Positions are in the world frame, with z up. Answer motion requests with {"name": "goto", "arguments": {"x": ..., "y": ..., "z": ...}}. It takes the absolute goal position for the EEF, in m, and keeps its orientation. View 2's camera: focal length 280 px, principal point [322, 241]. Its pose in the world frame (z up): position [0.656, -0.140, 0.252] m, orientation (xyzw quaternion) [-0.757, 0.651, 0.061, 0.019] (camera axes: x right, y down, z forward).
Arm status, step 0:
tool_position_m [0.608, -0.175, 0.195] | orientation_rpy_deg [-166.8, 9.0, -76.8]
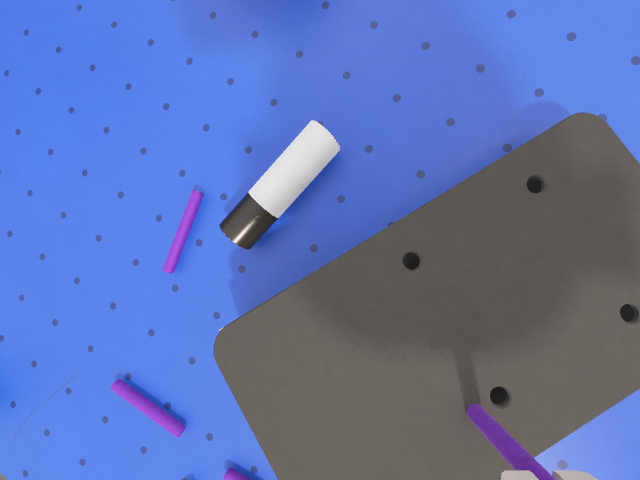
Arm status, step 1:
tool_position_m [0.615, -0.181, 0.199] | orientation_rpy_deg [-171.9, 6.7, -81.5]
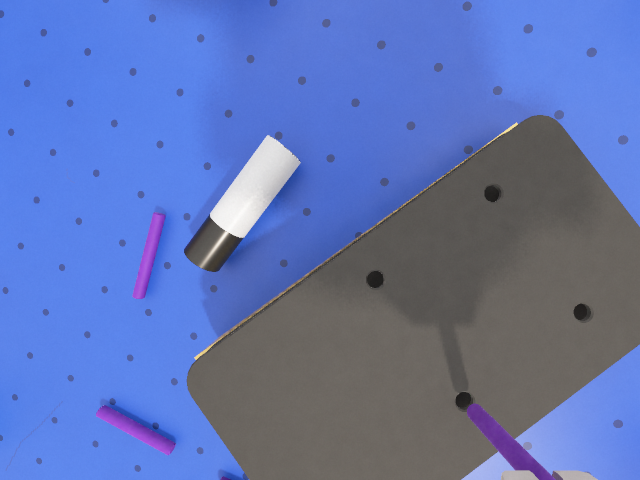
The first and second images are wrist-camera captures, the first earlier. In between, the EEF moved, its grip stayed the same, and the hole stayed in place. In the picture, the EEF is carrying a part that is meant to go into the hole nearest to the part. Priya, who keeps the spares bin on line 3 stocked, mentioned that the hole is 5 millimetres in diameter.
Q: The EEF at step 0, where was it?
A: [0.608, -0.175, 0.195]
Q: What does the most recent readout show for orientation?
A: [-171.9, 6.7, -81.5]
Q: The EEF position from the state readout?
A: [0.615, -0.181, 0.199]
